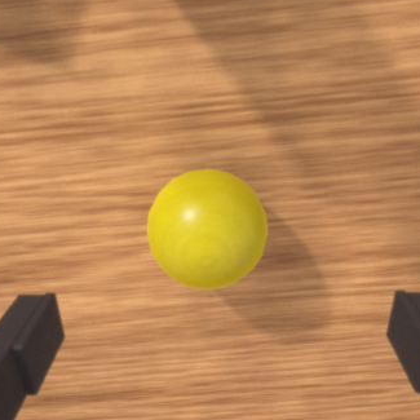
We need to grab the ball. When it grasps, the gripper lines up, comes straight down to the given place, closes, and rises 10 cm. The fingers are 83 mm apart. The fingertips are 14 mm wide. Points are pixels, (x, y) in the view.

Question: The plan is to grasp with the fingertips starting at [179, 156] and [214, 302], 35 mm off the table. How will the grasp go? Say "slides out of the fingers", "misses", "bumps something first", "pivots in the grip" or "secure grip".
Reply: secure grip
